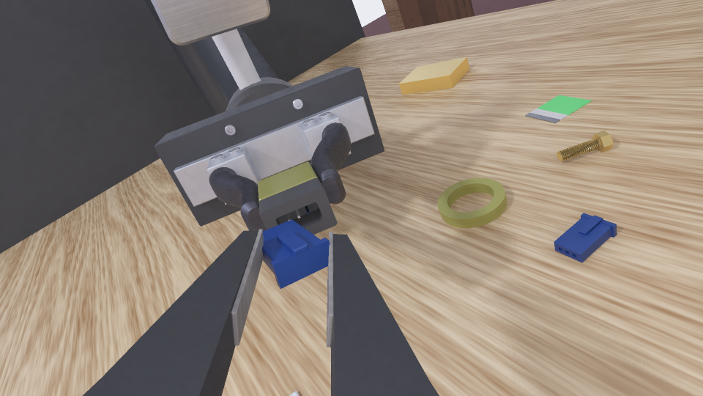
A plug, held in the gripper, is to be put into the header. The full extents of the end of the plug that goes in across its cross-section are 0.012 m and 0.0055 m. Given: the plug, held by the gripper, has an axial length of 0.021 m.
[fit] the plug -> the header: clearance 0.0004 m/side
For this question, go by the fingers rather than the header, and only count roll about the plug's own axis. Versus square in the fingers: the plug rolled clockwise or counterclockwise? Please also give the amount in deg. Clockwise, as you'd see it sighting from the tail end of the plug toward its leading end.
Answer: counterclockwise, 18°
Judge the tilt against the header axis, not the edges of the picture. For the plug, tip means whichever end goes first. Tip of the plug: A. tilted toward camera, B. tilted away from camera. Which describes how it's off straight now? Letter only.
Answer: B
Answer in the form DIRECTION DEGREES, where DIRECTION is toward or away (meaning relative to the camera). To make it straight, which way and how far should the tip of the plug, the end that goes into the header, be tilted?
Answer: toward 5
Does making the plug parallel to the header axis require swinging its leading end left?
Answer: no
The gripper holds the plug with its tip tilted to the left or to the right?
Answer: The tip is tilted to the left.
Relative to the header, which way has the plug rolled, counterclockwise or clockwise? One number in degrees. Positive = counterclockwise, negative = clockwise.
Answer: -8
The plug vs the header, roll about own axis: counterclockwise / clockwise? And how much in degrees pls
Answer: clockwise, 8°
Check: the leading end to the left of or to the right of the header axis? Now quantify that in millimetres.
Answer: left, 8 mm
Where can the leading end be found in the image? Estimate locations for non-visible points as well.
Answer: (275, 236)
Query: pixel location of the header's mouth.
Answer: (299, 219)
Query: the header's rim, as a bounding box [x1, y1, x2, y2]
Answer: [274, 201, 323, 236]
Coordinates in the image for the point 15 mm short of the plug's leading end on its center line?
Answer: (295, 255)
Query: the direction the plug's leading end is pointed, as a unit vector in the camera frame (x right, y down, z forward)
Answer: [-0.49, -0.20, 0.85]
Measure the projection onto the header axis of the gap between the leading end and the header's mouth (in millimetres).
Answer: 7 mm
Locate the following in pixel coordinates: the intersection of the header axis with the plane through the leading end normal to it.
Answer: (302, 229)
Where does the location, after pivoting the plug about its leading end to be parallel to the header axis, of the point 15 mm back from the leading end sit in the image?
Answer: (279, 265)
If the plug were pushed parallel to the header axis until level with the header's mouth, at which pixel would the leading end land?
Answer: (273, 225)
